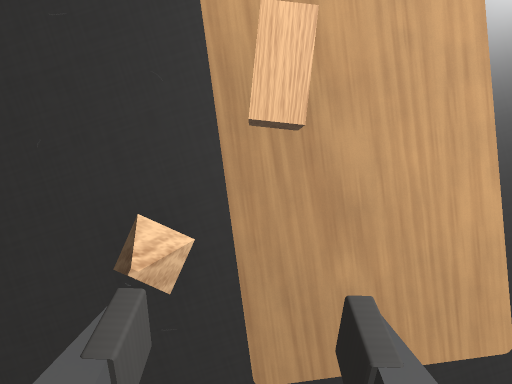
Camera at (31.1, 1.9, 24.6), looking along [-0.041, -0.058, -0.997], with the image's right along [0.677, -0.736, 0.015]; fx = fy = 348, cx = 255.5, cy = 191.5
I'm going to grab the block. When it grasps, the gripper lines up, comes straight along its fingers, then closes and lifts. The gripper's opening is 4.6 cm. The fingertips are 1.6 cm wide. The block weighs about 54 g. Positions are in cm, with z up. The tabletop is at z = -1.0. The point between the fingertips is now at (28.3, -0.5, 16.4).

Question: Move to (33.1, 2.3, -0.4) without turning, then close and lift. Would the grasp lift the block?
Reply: No.

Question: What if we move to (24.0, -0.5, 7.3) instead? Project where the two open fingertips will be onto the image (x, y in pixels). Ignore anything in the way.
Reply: (144, 302) and (235, 305)

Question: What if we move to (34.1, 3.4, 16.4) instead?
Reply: (187, 23) and (387, 32)

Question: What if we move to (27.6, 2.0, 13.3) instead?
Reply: (105, 244) and (245, 249)

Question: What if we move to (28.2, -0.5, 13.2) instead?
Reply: (175, 278) and (313, 283)

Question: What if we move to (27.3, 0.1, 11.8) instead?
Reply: (153, 274) and (276, 278)
